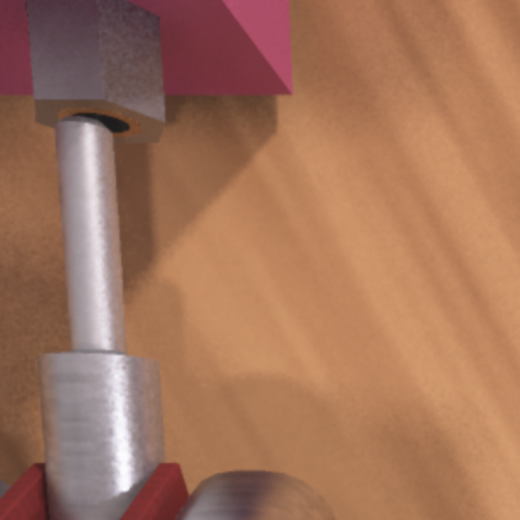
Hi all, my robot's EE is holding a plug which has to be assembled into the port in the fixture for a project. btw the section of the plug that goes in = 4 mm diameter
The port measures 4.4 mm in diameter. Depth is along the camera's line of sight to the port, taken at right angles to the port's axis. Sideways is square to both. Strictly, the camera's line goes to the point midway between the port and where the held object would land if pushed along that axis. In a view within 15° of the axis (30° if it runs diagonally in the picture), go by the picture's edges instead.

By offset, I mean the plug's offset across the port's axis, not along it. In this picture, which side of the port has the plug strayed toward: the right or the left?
It has strayed toward the left.

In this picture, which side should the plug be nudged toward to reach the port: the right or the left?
It should be nudged toward the right.

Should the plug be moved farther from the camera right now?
Yes

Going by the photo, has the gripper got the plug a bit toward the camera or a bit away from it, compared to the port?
A bit toward the camera, 3.0 mm.
